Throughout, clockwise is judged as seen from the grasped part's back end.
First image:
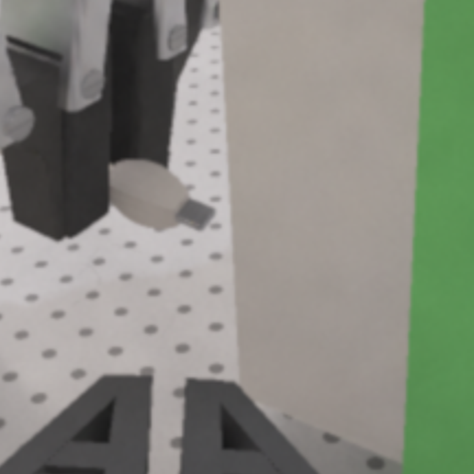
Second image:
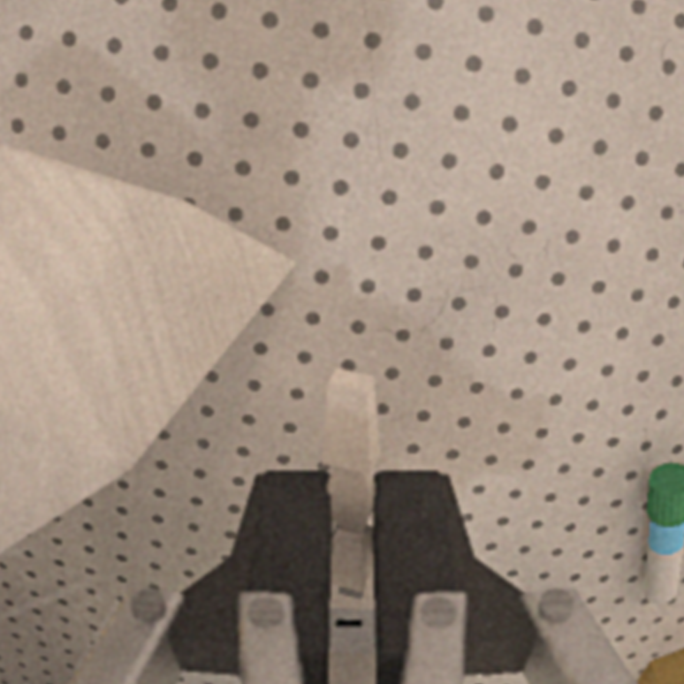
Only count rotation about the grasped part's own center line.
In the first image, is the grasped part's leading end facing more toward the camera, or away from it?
toward
